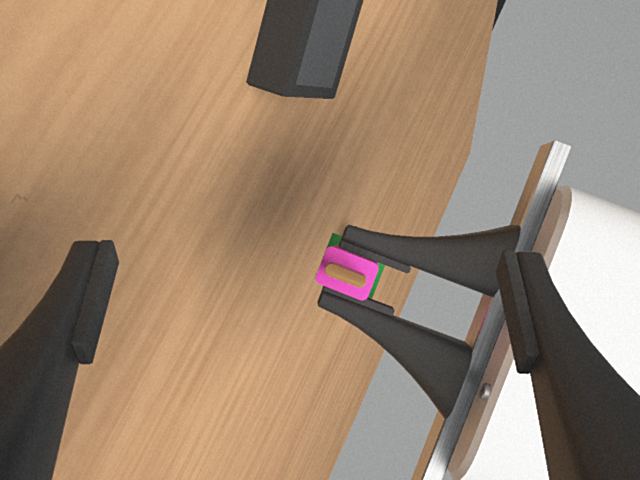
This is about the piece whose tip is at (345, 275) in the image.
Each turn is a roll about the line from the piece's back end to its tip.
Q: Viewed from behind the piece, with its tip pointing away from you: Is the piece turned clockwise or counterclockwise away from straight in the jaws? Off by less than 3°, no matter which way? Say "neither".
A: neither
